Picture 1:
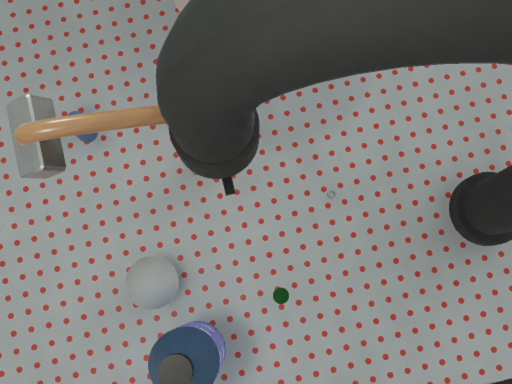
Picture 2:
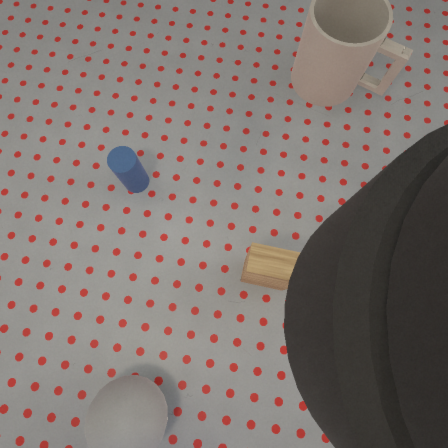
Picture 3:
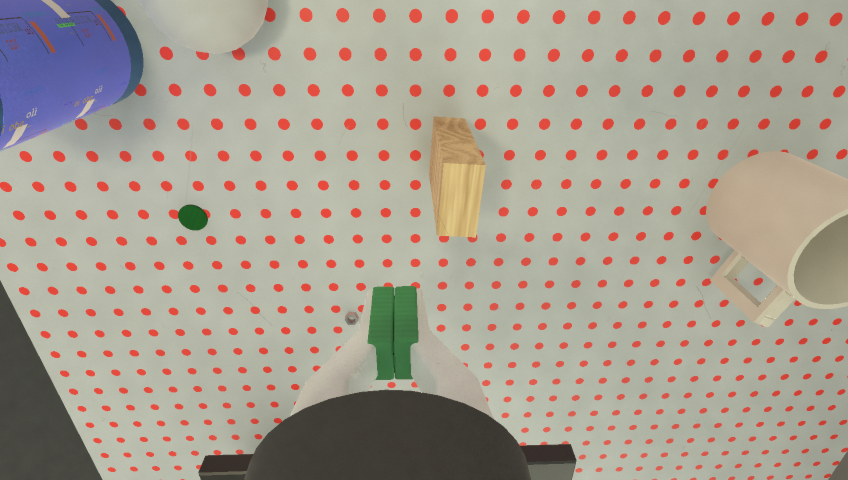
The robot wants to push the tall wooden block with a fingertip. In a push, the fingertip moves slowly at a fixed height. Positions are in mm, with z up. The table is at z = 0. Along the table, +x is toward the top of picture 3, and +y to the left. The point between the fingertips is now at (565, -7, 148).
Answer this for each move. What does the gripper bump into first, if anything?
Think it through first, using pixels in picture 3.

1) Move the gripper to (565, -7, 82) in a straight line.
Path of the gripper's tip: (395, 304) to (397, 230)
Height above the table: 148 mm to 82 mm
Nothing is in the way.
Answer: Nothing
